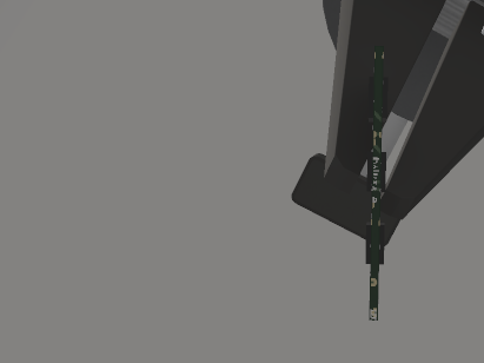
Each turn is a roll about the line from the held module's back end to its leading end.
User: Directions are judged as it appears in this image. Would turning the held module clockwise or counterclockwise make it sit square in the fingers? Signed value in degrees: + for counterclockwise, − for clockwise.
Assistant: -26
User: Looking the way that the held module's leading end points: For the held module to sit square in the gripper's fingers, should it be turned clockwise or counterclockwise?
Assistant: counterclockwise
